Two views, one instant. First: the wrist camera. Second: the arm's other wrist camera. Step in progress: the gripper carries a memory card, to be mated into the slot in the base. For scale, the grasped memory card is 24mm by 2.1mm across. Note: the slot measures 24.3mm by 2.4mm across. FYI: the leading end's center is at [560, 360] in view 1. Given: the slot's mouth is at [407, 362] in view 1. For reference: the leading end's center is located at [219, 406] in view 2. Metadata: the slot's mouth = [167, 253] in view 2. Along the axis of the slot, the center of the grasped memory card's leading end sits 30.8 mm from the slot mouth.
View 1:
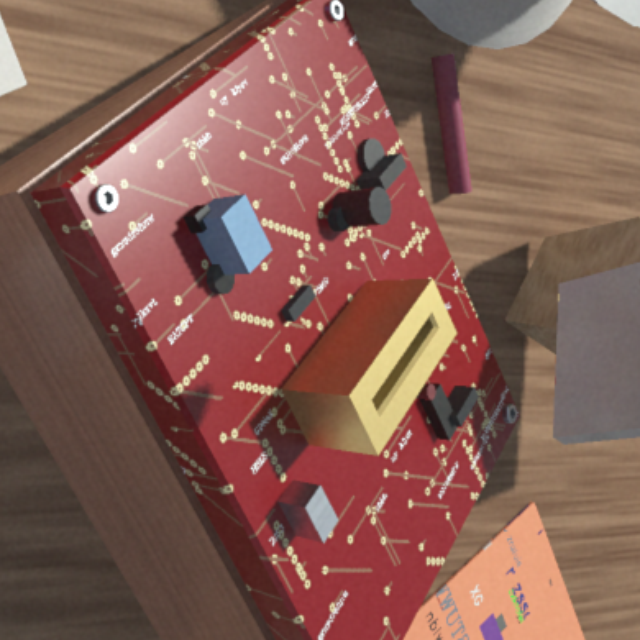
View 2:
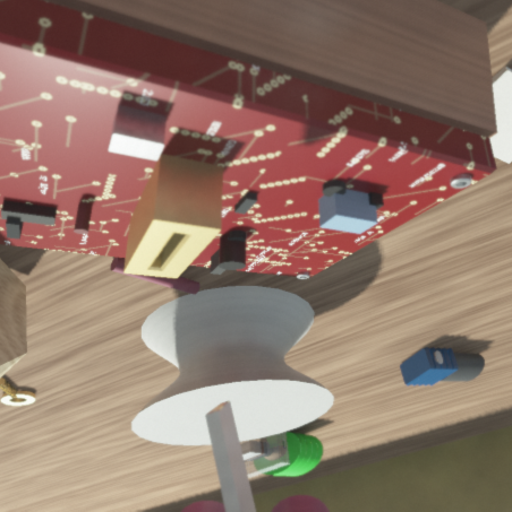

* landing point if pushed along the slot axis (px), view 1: [362, 351]
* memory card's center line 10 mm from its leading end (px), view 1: [633, 346]
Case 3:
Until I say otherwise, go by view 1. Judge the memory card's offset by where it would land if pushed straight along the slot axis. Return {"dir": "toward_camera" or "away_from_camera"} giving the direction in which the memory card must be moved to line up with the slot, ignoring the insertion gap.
{"dir": "away_from_camera"}
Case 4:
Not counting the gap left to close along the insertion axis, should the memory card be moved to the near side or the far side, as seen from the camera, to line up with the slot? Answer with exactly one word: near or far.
far
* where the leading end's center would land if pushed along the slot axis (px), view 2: [224, 245]
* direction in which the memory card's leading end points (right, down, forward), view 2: [-0.28, -0.92, 0.28]
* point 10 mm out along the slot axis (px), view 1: [462, 365]
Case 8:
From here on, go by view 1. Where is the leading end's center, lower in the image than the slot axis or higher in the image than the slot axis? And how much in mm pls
higher, 1 mm
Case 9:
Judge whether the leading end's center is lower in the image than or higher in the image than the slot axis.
higher
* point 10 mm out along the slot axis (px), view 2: [163, 300]
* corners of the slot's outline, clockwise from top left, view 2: [175, 233], [187, 235], [160, 270], [149, 269]
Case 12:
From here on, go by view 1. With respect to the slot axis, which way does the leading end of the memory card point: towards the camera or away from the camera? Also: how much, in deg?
away, 10°
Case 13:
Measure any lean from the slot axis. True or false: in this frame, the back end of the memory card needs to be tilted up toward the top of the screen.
False
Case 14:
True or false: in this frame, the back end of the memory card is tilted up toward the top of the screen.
True
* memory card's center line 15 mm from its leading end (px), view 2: [239, 496]
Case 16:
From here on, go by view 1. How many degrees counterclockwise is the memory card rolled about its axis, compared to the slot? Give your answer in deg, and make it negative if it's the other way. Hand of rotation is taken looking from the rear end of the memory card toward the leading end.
24
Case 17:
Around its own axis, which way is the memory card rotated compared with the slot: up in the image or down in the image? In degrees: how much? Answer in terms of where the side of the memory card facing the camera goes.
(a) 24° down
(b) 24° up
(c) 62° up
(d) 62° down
a
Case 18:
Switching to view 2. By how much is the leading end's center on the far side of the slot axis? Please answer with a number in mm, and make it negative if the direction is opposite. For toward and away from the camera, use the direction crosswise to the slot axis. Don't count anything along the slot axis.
-7
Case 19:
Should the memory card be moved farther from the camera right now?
Yes
